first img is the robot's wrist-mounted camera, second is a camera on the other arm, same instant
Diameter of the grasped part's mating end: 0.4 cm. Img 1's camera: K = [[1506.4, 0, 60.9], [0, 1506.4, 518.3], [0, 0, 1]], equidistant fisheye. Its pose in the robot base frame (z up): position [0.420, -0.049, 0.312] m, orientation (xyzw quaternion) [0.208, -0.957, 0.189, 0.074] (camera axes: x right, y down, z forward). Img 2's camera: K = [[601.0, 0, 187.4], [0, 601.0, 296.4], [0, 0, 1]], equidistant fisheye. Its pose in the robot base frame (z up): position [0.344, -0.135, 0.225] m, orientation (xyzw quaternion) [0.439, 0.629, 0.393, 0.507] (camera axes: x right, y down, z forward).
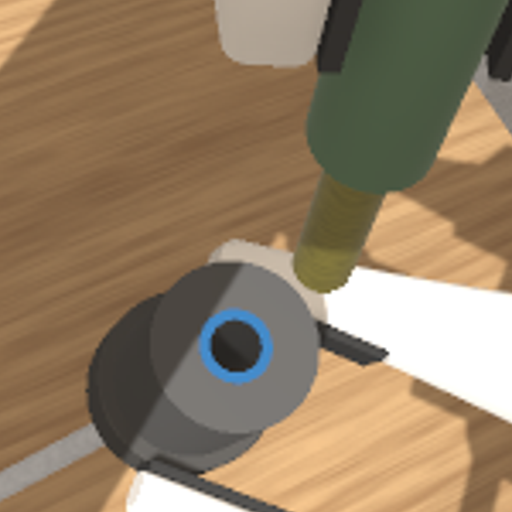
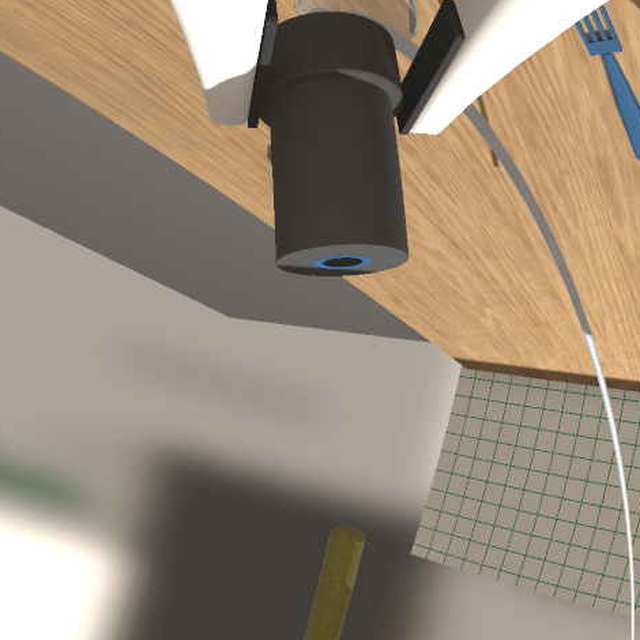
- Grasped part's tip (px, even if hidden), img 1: (320, 269)
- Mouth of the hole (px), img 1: (236, 346)
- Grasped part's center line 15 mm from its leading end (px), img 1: (362, 160)
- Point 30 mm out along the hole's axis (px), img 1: (344, 268)
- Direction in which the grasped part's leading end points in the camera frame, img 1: [0.00, 0.26, 0.97]
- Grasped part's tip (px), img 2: (348, 530)
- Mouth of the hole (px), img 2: (342, 262)
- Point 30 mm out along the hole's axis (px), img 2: (347, 536)
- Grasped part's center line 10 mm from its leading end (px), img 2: (329, 607)
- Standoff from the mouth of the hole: 29.7 mm
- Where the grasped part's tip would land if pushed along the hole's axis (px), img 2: (344, 265)
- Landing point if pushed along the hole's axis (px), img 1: (218, 346)
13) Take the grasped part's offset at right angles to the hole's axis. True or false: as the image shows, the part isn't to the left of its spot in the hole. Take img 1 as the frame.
False
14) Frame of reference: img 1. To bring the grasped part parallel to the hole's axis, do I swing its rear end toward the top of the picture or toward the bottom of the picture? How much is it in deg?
12 deg down
